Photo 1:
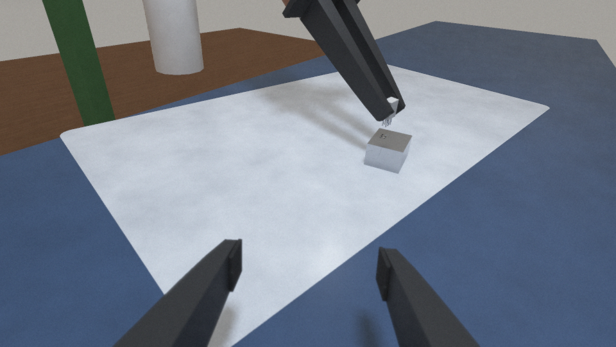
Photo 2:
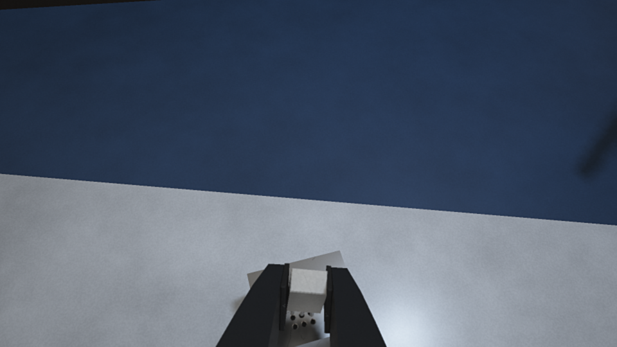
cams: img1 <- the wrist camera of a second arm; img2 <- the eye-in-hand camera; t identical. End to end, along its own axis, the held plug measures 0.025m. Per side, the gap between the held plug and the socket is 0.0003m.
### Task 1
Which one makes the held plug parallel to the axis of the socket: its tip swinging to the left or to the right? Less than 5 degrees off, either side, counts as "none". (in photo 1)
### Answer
none
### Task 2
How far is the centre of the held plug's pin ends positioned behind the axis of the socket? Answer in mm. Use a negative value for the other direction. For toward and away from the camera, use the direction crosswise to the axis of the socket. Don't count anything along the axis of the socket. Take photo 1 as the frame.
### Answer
0
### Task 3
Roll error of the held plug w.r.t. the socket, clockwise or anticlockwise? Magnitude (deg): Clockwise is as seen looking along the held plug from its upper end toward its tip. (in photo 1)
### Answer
19 degrees clockwise
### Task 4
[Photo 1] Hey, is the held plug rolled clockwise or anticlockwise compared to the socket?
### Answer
clockwise
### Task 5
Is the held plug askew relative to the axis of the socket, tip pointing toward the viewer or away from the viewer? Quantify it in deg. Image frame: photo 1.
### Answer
5 degrees away
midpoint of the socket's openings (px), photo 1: (383, 136)
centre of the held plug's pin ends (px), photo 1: (386, 125)
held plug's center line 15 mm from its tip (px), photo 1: (389, 110)
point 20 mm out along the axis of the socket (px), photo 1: (387, 116)
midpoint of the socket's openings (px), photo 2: (302, 319)
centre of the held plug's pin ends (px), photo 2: (302, 309)
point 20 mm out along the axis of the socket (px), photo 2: (304, 302)
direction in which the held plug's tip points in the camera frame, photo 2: [-0.09, 0.61, 0.79]
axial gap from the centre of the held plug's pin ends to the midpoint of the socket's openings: 11 mm
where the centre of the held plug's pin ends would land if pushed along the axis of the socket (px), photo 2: (301, 318)
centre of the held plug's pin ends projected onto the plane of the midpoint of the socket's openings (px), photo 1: (384, 136)
